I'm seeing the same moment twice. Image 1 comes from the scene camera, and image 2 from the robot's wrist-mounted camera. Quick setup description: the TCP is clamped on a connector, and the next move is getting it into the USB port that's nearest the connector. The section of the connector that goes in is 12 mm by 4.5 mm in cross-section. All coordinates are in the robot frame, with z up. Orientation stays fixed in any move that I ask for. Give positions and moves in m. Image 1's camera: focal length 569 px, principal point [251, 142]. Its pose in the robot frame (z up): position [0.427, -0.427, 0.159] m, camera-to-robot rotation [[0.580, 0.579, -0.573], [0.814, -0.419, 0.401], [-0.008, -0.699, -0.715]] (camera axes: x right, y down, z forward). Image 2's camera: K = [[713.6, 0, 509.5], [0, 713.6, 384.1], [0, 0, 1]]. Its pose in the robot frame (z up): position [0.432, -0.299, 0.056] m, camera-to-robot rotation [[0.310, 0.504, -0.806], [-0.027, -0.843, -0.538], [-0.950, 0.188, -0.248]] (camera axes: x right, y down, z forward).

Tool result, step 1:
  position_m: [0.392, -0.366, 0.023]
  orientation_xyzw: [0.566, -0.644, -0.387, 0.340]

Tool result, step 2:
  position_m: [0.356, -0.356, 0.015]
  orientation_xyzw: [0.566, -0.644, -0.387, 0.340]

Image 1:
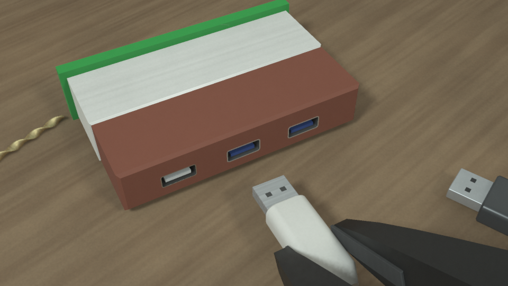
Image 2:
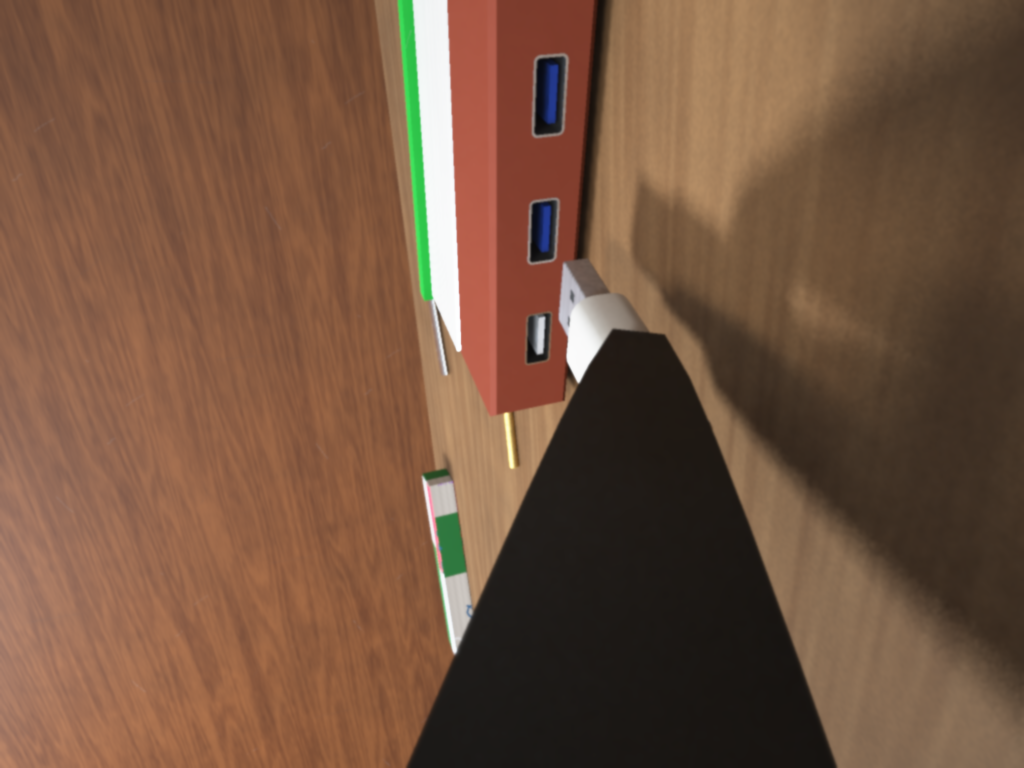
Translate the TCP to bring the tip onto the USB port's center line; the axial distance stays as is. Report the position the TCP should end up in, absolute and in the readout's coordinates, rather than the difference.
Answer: [0.356, -0.355, 0.013]

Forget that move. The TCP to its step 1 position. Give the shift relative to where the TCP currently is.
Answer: [0.036, -0.010, 0.008]
